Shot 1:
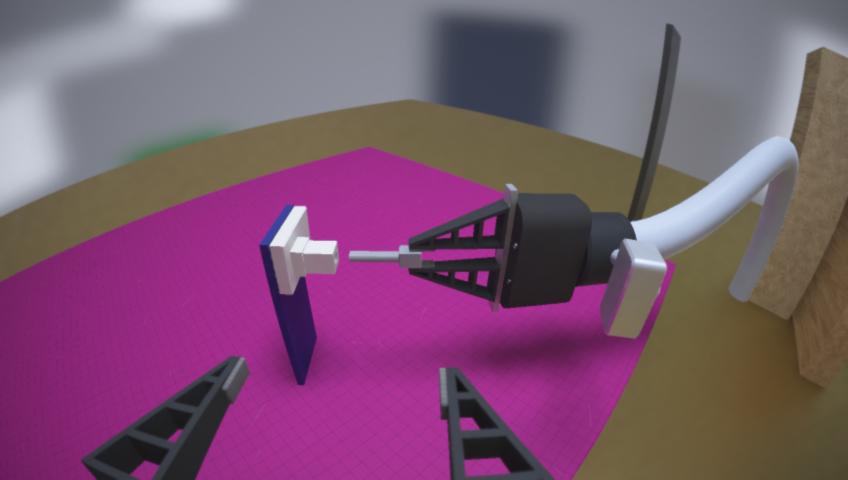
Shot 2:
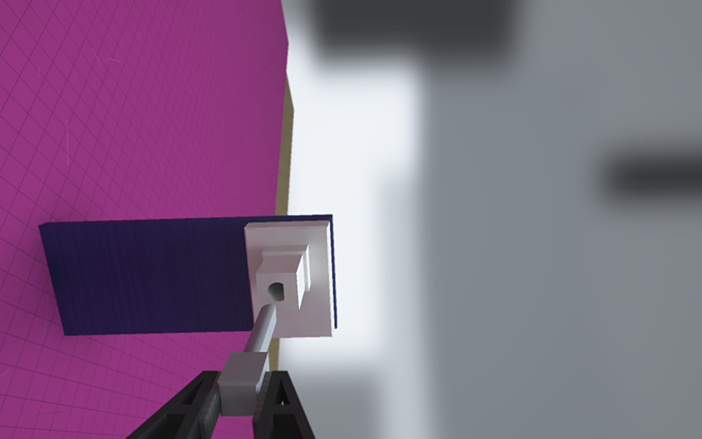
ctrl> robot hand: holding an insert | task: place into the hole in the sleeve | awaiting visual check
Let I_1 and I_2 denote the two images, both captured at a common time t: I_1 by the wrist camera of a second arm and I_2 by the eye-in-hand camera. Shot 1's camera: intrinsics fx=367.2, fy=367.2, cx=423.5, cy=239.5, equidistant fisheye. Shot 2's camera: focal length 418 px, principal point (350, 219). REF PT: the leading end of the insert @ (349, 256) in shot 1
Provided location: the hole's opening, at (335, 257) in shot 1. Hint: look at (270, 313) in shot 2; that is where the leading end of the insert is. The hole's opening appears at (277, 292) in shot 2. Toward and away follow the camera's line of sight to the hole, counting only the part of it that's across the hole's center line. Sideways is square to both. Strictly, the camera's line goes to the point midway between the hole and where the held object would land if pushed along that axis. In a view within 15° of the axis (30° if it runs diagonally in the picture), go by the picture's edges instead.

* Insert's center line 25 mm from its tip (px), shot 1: (380, 256)
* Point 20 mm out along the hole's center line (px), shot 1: (360, 258)
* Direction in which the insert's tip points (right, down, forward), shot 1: [-1.00, -0.01, -0.02]
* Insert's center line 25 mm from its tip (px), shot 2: (259, 343)
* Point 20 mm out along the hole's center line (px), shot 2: (269, 312)
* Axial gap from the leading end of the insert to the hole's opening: 10.6 mm
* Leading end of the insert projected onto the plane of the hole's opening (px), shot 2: (274, 302)
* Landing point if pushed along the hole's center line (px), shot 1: (337, 255)
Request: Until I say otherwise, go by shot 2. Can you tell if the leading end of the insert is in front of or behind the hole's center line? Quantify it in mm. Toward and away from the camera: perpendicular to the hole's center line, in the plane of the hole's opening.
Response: 6.0 mm behind
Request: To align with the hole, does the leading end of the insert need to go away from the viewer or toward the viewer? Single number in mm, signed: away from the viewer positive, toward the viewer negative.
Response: -6.0
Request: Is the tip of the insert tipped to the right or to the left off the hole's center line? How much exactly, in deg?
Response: 1° left
